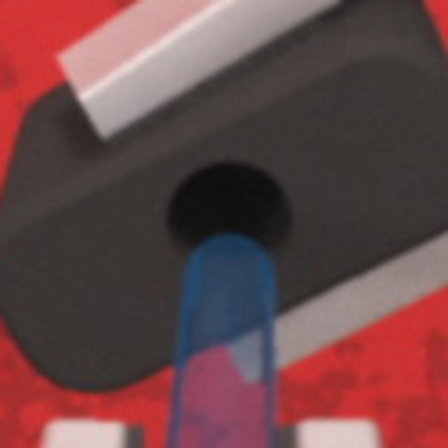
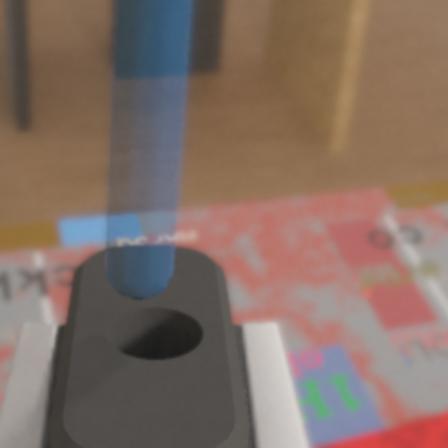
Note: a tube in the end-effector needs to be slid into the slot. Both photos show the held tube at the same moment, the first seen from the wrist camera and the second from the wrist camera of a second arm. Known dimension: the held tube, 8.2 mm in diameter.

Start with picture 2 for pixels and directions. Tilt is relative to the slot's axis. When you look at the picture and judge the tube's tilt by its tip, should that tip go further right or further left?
The tip should go further right.
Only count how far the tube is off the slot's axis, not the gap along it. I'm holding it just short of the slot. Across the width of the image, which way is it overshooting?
To the left.
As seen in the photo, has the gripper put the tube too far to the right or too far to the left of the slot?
It has put it too far to the left.
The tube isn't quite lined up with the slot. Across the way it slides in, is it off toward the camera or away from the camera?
away
